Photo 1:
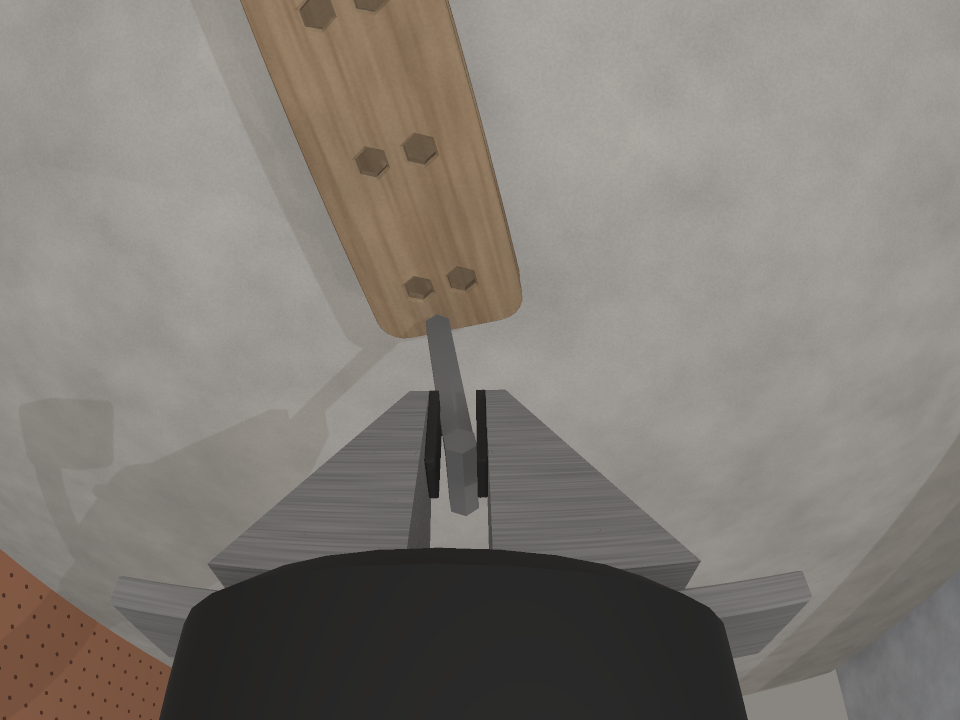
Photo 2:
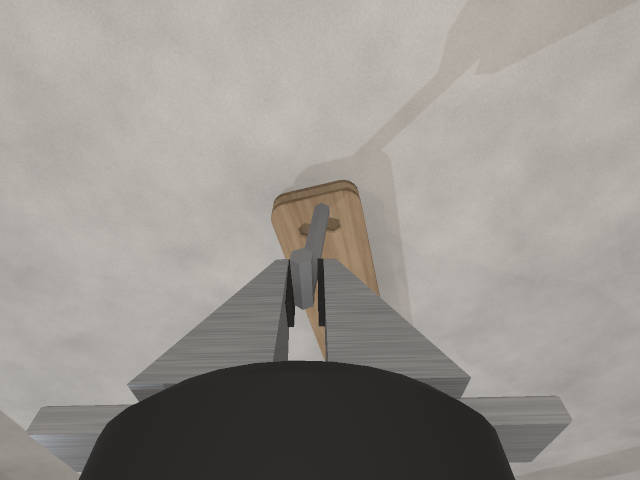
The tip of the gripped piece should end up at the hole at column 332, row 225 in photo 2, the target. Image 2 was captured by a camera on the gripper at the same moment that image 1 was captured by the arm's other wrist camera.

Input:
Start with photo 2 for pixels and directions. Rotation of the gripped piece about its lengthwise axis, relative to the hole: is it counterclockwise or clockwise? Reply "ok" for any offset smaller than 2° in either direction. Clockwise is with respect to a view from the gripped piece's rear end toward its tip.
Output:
Clockwise
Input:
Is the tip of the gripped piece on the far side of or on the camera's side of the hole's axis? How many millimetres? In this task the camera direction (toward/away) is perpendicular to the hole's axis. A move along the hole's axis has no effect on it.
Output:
Camera's side, 10.7 mm
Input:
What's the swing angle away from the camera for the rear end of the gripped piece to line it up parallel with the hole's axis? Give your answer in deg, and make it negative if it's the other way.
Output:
-5
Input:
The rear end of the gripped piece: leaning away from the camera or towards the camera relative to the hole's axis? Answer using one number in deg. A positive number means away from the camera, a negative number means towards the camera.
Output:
5
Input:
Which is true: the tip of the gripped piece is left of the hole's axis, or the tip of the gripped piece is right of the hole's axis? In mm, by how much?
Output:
Left, 4.1 mm
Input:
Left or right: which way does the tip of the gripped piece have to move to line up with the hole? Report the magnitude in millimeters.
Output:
Right, 4.1 mm
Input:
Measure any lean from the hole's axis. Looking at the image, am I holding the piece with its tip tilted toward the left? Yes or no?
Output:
No
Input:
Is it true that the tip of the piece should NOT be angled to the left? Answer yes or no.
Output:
no
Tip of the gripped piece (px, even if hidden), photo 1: [437, 324]
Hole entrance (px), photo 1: [418, 289]
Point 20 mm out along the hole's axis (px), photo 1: [412, 336]
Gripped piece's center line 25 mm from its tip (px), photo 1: [447, 378]
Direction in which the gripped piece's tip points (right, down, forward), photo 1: [-0.16, -0.59, 0.79]
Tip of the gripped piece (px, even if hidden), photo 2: [322, 209]
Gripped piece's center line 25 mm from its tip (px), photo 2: [314, 245]
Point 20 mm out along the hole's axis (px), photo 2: [334, 249]
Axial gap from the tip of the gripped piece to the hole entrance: 2.6 mm
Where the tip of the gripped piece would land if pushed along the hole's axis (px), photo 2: [322, 206]
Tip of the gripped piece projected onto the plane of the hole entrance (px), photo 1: [437, 318]
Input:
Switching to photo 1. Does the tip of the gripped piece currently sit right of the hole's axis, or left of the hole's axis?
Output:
Right
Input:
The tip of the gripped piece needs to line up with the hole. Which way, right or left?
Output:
Left
